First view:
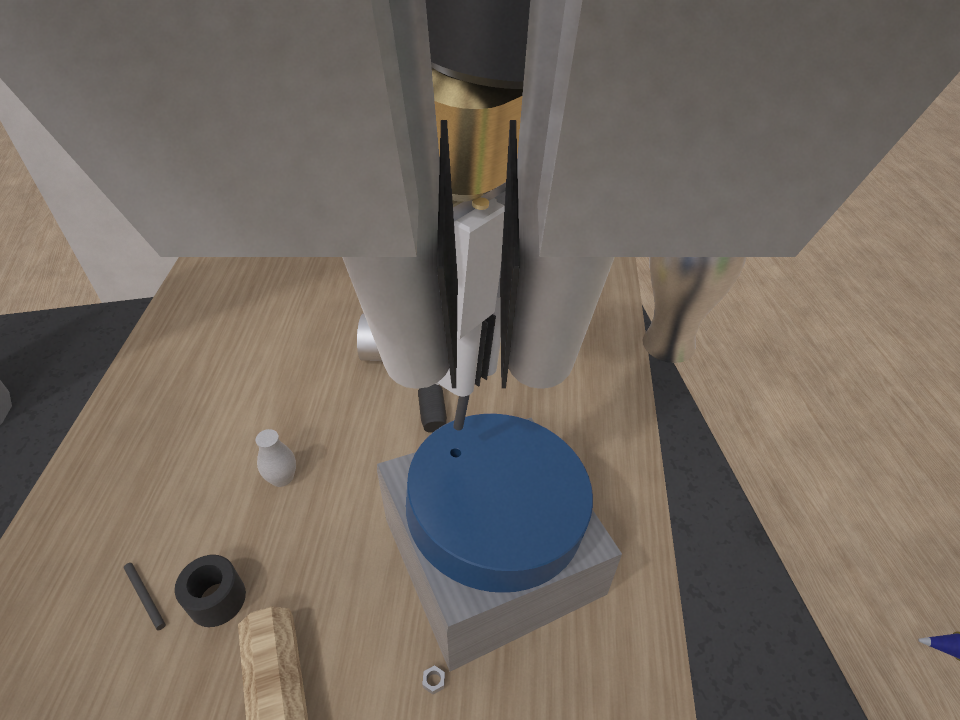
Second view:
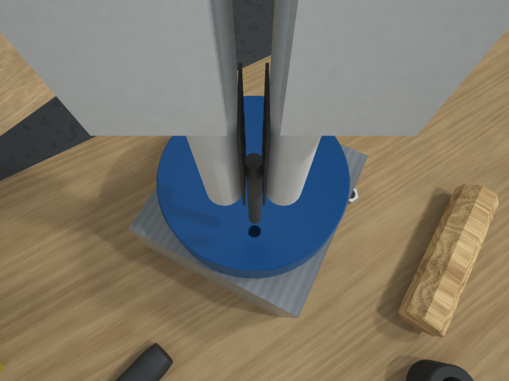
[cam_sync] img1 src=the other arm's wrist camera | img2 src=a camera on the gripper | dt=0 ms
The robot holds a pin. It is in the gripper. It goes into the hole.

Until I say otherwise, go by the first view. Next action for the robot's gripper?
Shift the pin 0.6 mm to the right. Then guide it straight in.

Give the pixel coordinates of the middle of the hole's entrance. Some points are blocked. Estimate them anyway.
(455, 452)

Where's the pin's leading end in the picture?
(458, 426)

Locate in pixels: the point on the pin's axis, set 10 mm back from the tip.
(461, 412)

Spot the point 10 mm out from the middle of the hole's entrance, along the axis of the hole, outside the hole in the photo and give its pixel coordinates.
(457, 439)

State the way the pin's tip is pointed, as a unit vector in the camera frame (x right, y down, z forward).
[-0.14, 0.70, 0.70]

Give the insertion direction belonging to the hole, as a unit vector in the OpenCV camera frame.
[-0.11, 0.71, 0.69]

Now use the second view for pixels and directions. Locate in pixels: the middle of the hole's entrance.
(254, 231)

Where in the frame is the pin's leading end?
(255, 217)

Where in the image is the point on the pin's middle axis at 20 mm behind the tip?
(254, 194)

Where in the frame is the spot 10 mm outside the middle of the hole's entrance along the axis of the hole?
(254, 223)

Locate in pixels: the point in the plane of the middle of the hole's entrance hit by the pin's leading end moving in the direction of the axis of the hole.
(255, 232)

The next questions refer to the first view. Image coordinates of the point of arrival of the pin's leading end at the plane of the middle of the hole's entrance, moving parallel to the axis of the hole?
(454, 452)
